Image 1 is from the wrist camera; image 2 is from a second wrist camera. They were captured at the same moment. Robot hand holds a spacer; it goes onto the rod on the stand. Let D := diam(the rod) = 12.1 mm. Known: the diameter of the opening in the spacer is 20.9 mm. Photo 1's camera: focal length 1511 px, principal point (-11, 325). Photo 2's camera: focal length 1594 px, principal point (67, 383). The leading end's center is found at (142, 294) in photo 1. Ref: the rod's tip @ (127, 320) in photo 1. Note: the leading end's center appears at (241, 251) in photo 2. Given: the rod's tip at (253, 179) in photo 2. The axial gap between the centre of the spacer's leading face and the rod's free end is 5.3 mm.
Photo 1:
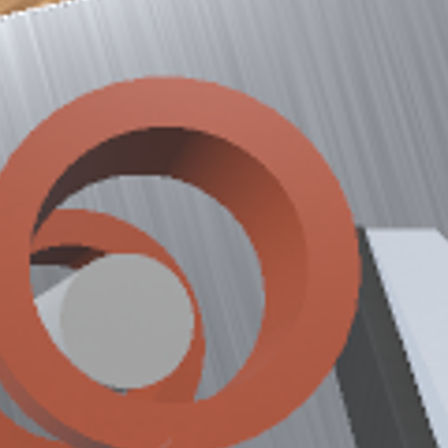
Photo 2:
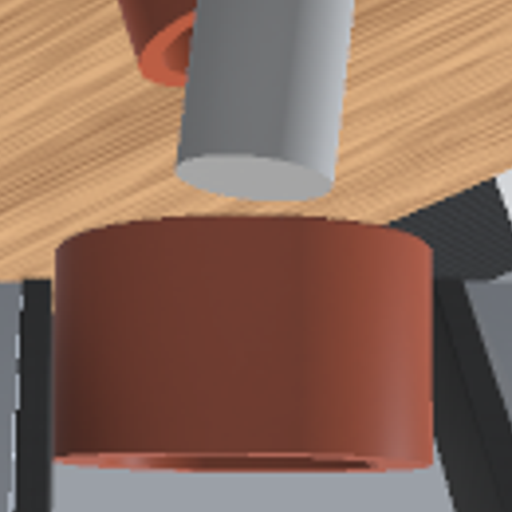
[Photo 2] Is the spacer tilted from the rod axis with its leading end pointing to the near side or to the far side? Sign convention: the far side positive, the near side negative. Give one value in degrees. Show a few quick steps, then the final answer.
Leading end at (241, 251)
10 mm back along its center line: (239, 381)
If it were straight, that would be at (225, 379)
The difference has a component of 0.8 px to the far side
At about 1.96 px/mm, that's 0.8 / 1.96 = 0.4 mm
Its back end leans asin(0.4 / 10) = 2° that way, so its leading end points to the near side
Answer: -2
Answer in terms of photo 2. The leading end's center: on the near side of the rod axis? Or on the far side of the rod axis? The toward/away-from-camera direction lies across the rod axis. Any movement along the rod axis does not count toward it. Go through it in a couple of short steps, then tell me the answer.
Photo 2: leading end at (241, 251), rod at (253, 179)
Photo 1: leading end at (142, 294), rod at (127, 320)
Let g be the gap along the axis, d the offset away from photo 2's camera, and s the offset to the right in photo 2
s ≈ -0.3 mm
In photo 2 it looks 5.6 mm out along the axis: 0.96 g + 0.27 d = 5.6
In photo 1 it looks -1.6 mm across the axis (down is positive): -0.95 d - 0.31 s = -1.6
Solving: g = 5.3 mm, d = 1.8 mm
Answer: far side
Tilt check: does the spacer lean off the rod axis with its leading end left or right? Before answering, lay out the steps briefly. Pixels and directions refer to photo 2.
Leading end at (241, 251)
10 mm back along its center line: (239, 381)
If it were straight, that would be at (225, 379)
The difference has a component of 14.6 px right
At about 13.18 px/mm, that's 14.6 / 13.18 = 1.1 mm
Its back end leans asin(1.1 / 10) = 6° that way, so its leading end points left
Answer: left
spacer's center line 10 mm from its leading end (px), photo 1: (157, 276)
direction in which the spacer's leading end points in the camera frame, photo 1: [-0.02, 0.12, 0.99]
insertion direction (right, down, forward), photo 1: [-0.13, 0.09, 0.99]
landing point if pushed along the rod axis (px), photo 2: (249, 185)
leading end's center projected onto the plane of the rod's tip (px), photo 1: (128, 301)
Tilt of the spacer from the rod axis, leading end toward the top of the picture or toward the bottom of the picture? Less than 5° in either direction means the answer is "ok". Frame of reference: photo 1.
ok
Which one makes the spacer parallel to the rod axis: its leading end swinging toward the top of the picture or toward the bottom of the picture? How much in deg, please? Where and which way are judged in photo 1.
2° up
